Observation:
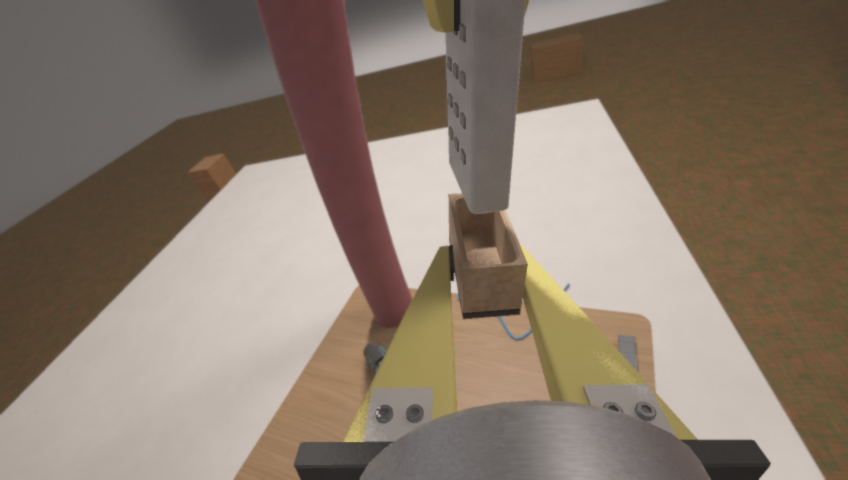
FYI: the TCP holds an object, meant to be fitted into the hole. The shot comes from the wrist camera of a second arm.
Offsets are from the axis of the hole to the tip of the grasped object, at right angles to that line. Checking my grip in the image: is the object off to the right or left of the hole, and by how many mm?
Left, 3.5 mm
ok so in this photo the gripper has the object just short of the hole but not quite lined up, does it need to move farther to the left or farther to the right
farther to the right
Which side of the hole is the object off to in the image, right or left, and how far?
Left, 3.5 mm
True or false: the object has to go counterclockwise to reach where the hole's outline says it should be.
False.
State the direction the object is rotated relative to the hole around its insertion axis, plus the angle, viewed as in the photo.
counterclockwise, 4°
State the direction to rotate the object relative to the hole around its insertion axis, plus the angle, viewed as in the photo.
clockwise, 4°
